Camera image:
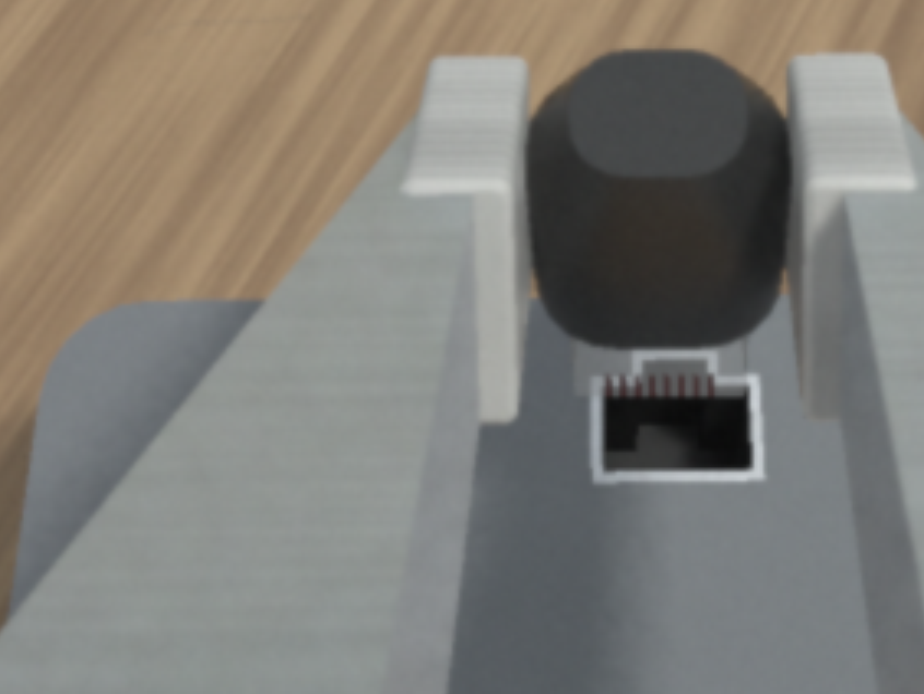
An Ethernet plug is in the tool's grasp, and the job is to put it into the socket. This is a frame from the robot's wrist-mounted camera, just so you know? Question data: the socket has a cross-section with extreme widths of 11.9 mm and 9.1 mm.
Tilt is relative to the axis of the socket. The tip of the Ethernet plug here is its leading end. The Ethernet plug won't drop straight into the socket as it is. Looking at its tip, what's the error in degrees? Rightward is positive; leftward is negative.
+2.6°
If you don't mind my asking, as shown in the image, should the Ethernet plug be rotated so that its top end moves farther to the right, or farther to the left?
Its top end should move 2.6° farther to the right.
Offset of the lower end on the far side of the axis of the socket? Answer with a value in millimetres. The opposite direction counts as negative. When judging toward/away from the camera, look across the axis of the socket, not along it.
-3.4
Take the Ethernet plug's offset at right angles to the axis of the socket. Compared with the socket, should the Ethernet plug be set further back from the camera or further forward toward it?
Further back
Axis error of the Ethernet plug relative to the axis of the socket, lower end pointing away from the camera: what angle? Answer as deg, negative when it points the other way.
-1.2
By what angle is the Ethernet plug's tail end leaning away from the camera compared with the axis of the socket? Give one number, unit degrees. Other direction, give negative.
+1.2
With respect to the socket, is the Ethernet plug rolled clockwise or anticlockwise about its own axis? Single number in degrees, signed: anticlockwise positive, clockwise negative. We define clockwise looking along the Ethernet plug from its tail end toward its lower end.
-1.2
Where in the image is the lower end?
(659, 351)
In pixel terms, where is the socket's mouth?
(676, 428)
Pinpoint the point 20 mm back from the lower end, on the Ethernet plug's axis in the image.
(658, 222)
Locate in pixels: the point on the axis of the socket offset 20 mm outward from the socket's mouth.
(689, 329)
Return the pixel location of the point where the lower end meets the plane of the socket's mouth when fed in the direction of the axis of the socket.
(647, 467)
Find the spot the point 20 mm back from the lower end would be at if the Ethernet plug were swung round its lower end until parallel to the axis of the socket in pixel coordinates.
(672, 230)
